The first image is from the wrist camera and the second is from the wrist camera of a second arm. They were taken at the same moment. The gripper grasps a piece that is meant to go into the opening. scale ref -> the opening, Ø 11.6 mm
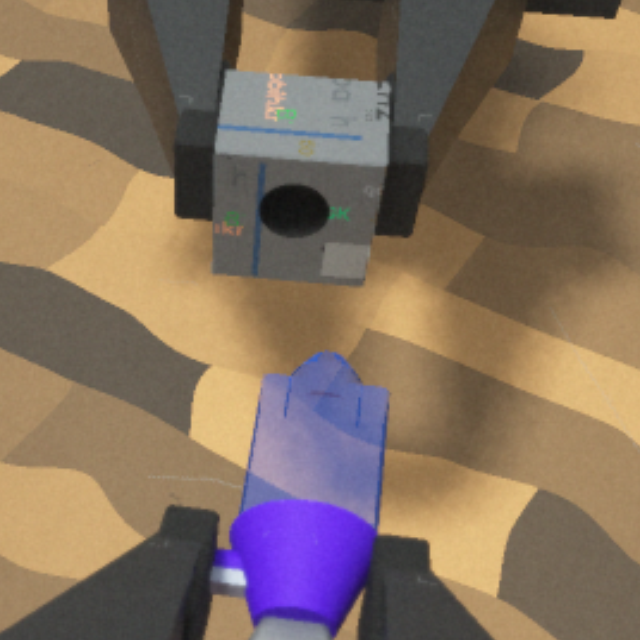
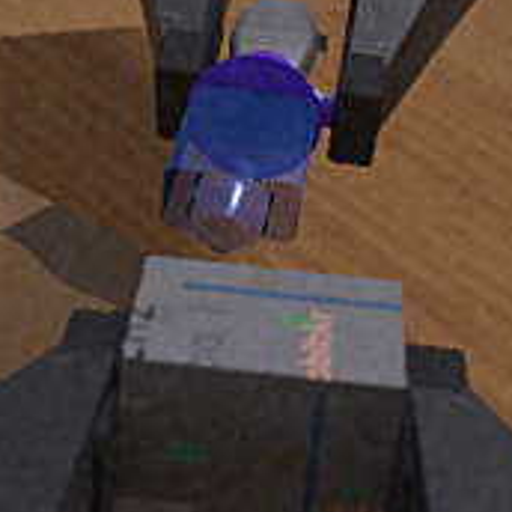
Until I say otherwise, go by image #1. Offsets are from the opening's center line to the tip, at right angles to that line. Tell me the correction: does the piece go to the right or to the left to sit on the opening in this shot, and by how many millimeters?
To the left, 7.1 millimeters

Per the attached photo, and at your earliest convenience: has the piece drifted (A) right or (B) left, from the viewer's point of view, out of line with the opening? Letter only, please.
A

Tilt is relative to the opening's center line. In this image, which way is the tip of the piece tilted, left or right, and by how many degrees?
Right, 3 degrees

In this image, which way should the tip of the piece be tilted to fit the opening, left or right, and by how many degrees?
Left, 3 degrees

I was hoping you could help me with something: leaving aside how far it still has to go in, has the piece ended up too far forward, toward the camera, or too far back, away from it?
back

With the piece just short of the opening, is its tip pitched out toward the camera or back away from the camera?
Back away from the camera

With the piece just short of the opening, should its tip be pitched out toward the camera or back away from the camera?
Out toward the camera

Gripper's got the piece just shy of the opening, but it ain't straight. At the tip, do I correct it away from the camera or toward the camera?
Toward
